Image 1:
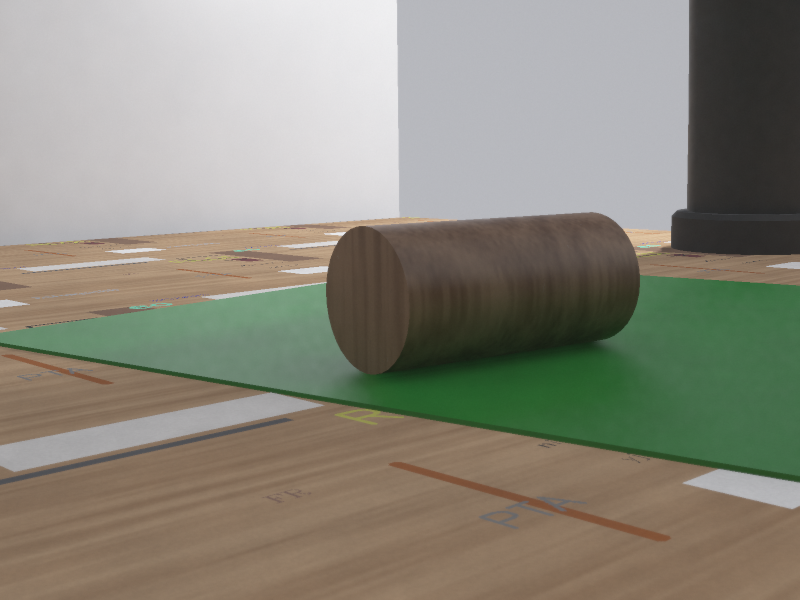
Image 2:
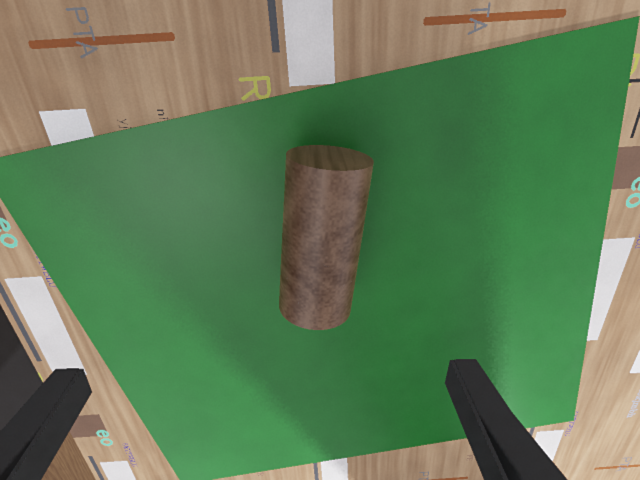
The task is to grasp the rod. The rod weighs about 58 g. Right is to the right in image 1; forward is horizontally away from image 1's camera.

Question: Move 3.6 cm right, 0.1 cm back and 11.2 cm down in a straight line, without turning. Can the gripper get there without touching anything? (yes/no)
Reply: no
